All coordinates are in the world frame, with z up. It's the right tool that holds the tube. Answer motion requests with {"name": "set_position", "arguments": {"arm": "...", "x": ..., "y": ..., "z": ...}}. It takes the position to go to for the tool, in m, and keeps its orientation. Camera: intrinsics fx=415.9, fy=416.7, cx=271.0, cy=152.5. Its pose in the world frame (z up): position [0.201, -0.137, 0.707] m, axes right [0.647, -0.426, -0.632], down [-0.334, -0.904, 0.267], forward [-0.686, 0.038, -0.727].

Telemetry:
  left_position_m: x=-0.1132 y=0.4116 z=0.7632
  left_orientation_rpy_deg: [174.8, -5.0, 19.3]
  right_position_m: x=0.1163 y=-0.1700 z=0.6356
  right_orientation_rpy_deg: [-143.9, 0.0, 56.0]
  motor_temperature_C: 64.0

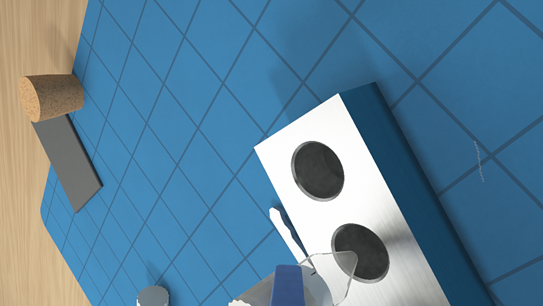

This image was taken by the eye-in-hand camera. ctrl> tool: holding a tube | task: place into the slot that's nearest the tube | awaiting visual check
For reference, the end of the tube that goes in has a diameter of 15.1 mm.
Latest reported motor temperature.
64.0 C

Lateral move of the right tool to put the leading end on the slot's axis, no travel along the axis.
{"name": "set_position", "arguments": {"arm": "right", "x": 0.1162, "y": -0.1706, "z": 0.6356}}
